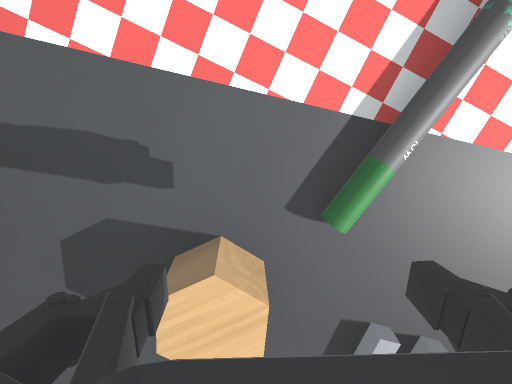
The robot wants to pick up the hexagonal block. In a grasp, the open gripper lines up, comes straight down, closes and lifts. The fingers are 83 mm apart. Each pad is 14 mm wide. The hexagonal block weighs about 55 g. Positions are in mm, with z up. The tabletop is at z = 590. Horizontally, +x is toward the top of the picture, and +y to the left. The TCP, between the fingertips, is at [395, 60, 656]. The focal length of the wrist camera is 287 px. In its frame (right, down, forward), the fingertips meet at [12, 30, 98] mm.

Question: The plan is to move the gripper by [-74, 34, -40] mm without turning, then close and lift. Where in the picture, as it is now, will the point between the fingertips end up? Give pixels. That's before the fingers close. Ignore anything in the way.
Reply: [212, 355]

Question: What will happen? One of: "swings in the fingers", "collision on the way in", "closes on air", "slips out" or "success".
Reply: slips out
